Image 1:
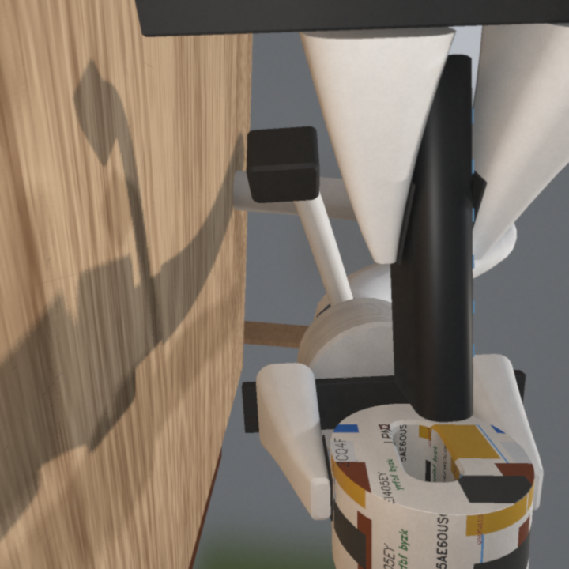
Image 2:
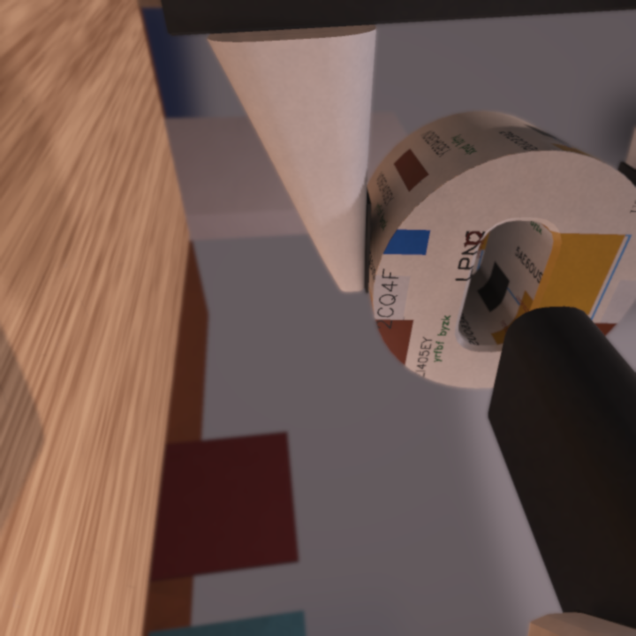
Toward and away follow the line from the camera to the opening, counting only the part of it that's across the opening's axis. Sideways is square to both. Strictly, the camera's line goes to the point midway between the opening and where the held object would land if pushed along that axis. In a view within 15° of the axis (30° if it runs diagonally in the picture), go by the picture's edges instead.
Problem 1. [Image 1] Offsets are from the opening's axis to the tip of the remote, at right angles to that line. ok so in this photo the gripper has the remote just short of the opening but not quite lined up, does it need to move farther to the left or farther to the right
farther to the left
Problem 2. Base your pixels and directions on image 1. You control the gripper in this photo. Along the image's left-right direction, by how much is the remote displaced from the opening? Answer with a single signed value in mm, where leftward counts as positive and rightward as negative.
-2 mm
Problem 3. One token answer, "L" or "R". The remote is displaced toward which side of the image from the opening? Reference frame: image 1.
R
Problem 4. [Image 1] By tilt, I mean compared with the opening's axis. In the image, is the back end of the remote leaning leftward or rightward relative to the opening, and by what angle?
Leftward, 2.3°
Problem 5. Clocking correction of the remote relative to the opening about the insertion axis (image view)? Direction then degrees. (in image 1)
CW 5.1 deg
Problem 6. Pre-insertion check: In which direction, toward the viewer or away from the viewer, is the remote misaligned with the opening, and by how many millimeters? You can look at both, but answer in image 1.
Toward the viewer, 6 mm
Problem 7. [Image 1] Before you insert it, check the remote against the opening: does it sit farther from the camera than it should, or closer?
Closer
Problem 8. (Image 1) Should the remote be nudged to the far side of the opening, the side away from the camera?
Yes
